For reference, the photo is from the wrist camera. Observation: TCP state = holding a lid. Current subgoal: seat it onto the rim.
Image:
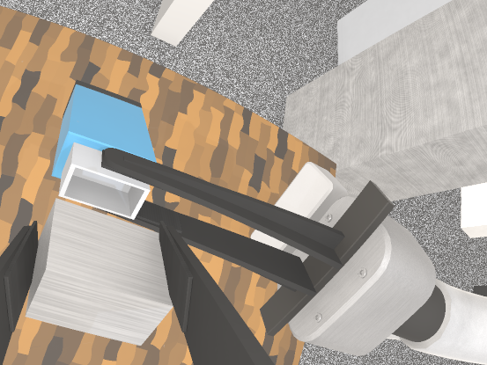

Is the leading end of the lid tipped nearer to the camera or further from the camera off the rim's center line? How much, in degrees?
Further, 1 deg
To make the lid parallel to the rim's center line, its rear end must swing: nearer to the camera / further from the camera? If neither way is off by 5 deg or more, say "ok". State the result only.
ok
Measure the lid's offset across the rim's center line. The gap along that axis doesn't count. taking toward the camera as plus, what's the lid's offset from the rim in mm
-1.1 mm
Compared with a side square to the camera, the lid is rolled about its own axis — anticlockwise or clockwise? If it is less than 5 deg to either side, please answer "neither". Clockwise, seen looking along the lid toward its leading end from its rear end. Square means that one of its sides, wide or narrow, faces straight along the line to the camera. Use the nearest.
Clockwise
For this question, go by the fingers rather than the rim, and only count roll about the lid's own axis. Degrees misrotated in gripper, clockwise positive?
+23°
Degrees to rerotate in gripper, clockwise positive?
-23°
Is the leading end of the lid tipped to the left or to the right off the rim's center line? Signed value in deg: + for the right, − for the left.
0
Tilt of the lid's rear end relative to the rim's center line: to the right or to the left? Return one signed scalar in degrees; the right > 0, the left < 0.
0
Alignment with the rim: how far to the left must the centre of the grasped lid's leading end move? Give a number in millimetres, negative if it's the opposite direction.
-2.6
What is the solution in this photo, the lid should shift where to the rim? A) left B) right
B
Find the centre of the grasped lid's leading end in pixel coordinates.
[97, 237]
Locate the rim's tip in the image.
[104, 192]
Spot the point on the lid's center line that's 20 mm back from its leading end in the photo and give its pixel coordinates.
[98, 279]
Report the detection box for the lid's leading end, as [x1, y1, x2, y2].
[37, 197, 158, 271]
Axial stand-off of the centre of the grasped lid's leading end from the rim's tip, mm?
25.0 mm
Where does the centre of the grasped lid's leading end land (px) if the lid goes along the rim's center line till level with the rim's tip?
[97, 195]
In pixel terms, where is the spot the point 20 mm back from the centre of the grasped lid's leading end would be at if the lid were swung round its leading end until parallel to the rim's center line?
[97, 281]
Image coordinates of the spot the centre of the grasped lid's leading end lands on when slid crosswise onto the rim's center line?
[105, 234]
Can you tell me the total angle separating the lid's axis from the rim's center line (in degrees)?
2 deg
